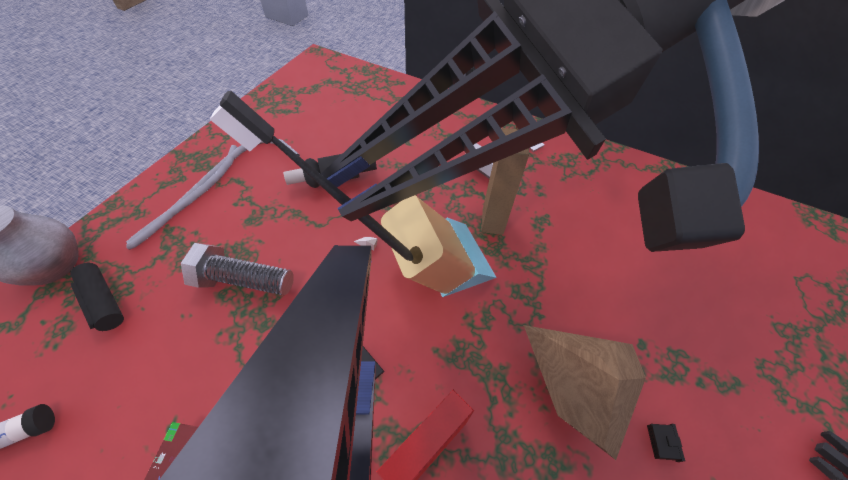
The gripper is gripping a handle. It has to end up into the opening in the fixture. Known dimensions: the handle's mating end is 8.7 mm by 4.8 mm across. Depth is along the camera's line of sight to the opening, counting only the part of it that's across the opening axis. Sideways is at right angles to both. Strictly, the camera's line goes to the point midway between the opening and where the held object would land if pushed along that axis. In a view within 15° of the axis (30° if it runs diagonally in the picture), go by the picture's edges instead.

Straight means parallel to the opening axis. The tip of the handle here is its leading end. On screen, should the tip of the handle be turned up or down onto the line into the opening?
up

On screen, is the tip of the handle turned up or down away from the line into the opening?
down

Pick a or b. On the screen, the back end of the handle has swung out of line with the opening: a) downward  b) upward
b

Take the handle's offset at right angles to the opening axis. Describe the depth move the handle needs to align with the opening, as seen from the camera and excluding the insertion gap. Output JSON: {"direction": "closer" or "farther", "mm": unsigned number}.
{"direction": "closer", "mm": 1.3}

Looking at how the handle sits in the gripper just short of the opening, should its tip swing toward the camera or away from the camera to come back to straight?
Its tip should swing 15° away from the camera.

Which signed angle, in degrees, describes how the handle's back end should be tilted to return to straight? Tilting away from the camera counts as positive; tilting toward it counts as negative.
-15°

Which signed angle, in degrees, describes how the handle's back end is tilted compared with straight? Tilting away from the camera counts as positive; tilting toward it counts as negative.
+15°

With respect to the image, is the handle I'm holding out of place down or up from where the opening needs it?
down
